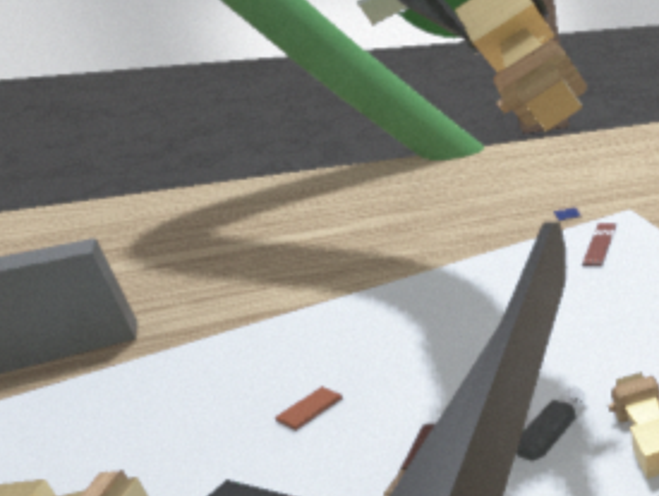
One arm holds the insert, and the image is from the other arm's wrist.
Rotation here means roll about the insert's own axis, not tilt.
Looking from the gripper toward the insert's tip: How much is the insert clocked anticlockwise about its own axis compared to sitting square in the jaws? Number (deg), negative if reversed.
-8
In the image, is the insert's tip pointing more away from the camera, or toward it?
toward
